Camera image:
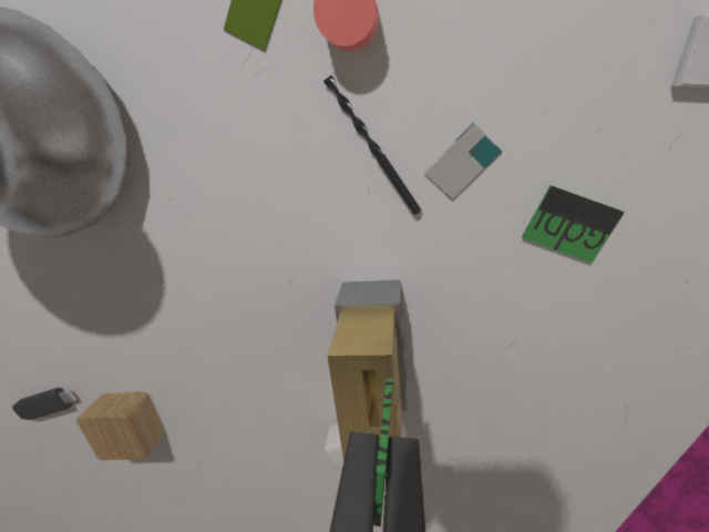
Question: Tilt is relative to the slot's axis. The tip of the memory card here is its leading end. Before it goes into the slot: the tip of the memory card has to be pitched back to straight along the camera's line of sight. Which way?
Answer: Away from the lens
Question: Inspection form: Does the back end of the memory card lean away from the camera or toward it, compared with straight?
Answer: The back end leans 5° away from the camera.
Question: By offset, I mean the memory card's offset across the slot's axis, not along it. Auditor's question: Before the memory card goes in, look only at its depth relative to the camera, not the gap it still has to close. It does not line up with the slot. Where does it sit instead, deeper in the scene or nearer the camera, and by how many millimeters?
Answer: Nearer the camera, 8 mm
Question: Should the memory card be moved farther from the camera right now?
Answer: Yes
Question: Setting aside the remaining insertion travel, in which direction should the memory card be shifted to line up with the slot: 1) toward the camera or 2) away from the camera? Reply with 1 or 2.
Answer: 2
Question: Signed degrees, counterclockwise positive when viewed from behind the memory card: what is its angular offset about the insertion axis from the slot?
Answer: -7
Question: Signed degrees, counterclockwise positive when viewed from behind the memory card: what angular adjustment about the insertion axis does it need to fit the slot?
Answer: +7
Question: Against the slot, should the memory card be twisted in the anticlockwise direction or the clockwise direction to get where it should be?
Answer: anticlockwise
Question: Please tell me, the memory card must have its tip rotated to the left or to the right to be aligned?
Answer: To the left.
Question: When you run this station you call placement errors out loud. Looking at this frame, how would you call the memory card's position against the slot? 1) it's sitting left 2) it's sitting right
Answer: 2
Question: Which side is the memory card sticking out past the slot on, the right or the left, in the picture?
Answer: right
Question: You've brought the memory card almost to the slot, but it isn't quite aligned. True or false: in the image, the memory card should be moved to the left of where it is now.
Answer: True
